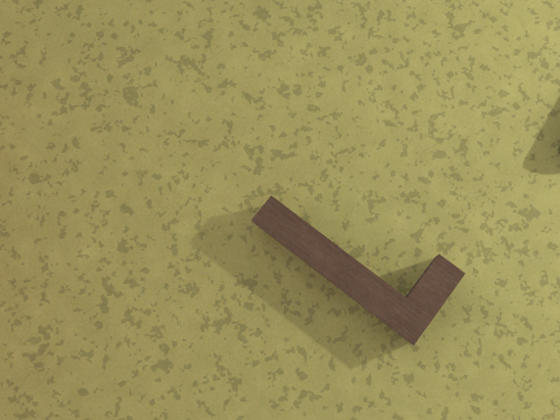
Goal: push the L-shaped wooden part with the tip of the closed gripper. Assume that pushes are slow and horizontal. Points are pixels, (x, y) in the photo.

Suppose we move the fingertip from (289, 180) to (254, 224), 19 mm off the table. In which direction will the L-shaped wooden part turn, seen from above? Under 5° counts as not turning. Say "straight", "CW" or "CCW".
CCW

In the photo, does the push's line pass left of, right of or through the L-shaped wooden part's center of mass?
Left of it

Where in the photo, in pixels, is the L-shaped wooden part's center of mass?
(361, 273)

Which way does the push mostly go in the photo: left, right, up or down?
down
